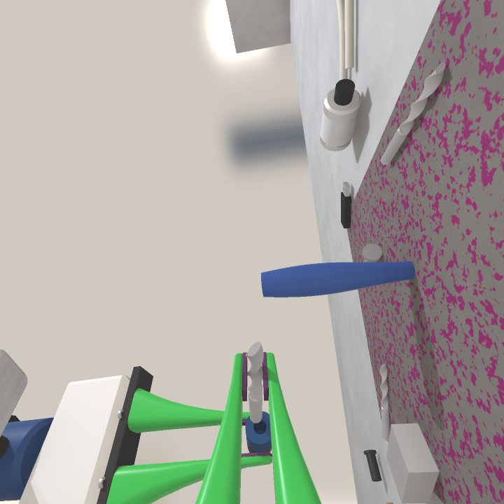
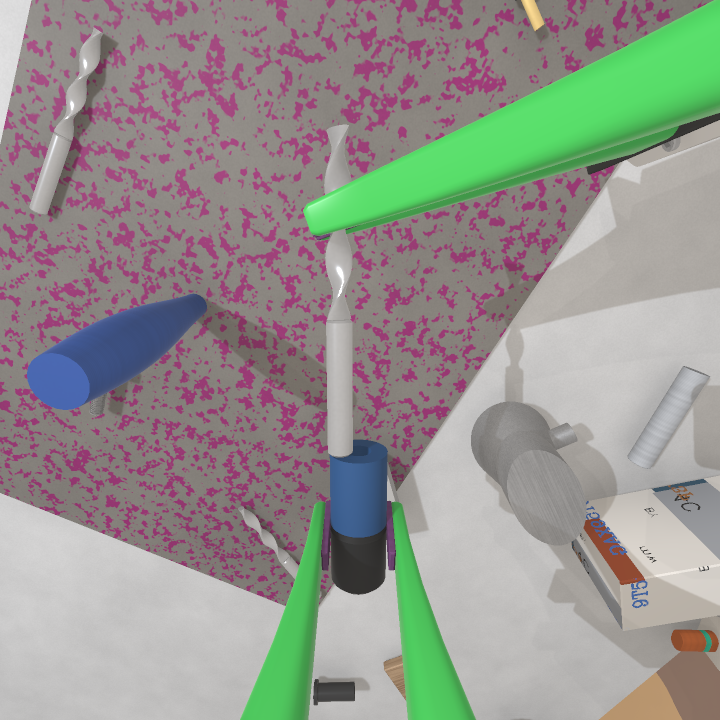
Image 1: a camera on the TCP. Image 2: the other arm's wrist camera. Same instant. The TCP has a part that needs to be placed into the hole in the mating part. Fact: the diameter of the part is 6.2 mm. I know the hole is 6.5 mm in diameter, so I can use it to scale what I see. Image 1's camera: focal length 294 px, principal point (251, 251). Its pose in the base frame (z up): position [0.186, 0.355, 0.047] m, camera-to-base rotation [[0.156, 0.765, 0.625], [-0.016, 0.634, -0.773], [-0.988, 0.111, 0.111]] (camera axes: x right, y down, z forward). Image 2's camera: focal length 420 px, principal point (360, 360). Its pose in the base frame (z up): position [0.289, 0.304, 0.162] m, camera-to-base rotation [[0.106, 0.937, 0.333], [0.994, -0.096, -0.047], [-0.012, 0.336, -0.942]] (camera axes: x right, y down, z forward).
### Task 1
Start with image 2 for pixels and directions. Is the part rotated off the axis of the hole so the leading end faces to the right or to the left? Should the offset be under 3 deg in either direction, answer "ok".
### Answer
ok

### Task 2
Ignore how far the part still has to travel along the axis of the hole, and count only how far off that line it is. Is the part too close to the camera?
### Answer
Yes.

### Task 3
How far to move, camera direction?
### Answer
1.8 mm away from the camera.

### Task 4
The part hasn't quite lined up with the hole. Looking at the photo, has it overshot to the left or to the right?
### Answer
It has overshot to the left.

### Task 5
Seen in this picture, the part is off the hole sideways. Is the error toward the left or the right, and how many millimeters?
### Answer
Toward the left, 4.7 mm

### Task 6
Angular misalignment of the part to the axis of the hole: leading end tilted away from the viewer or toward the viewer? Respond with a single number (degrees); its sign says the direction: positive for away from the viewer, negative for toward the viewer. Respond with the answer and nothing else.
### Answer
0
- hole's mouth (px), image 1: (260, 426)
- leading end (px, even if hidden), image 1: (255, 416)
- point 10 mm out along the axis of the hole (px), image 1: (260, 421)
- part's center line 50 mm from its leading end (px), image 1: (255, 378)
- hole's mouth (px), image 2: (358, 450)
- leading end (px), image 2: (340, 453)
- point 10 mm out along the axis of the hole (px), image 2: (358, 413)
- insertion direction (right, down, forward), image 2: [0.00, 0.98, 0.20]
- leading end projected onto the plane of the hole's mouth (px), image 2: (340, 453)
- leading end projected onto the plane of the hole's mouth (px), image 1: (255, 416)
